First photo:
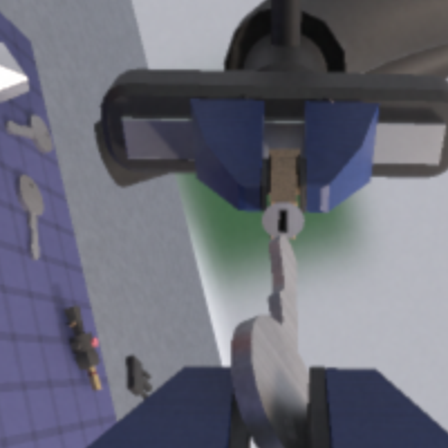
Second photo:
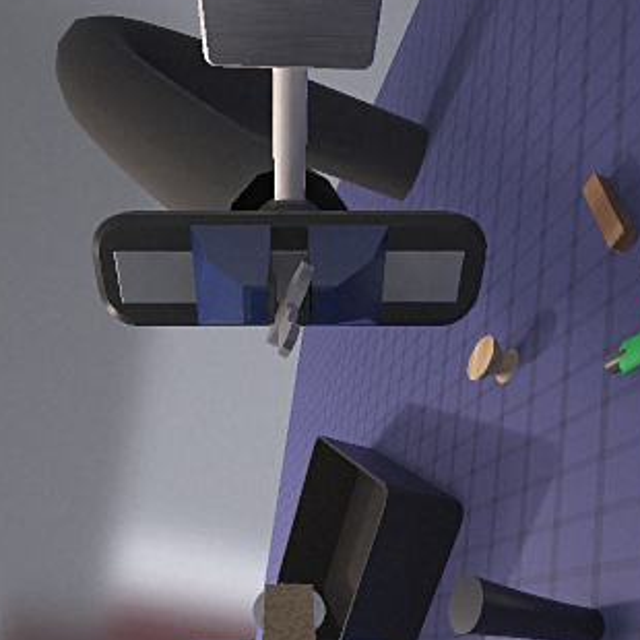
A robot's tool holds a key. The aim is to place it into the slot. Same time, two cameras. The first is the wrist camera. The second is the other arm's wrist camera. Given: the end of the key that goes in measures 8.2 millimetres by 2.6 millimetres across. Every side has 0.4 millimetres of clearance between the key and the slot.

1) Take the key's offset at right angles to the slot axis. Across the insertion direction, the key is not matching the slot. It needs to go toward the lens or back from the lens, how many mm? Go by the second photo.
Back from the lens, 32.7 mm.
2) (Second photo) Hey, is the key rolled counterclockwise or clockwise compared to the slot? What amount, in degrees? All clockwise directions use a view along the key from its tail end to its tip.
28° counterclockwise
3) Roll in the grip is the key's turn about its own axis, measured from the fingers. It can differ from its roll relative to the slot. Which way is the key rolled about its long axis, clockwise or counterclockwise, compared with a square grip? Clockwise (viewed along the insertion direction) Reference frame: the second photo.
Counterclockwise
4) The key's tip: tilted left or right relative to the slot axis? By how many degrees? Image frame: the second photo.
0°
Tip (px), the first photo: (282, 242)
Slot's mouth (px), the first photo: (283, 220)
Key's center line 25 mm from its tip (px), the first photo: (281, 313)
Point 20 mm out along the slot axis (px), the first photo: (282, 253)
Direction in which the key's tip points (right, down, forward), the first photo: [0.00, -0.62, 0.78]
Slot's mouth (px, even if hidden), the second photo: (289, 611)
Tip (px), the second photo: (289, 344)
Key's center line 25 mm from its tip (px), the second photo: (289, 321)
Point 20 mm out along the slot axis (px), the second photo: (289, 553)
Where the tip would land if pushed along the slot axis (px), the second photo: (289, 456)
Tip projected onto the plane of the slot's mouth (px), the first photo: (284, 126)
